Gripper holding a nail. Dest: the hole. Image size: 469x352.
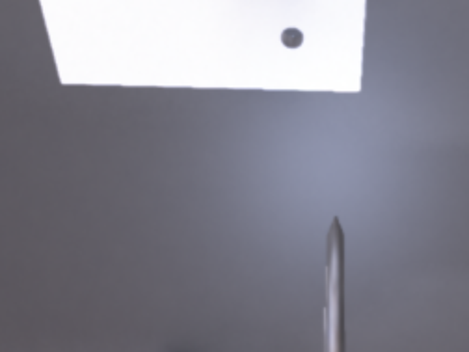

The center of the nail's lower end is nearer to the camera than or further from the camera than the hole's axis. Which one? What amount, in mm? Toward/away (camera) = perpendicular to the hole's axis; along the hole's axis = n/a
Further, 38 mm
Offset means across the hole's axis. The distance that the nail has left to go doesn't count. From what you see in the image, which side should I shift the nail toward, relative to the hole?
The left
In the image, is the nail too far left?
No
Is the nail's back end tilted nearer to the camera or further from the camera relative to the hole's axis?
Further
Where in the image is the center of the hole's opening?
[292, 38]
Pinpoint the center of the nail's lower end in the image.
[335, 216]
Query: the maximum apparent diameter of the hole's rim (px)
25 px
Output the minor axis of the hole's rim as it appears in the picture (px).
22 px
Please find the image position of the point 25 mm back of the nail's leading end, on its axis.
[334, 319]
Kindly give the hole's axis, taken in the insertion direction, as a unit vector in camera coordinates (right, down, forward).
[0.00, -0.61, 0.79]
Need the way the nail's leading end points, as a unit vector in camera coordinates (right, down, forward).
[0.01, -0.70, 0.71]
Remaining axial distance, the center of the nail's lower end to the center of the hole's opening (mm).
4 mm
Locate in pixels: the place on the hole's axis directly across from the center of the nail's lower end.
[291, 47]
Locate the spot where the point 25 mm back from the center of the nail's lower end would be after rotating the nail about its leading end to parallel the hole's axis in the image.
[336, 309]
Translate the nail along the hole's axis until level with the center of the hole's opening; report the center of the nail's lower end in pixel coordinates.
[335, 205]
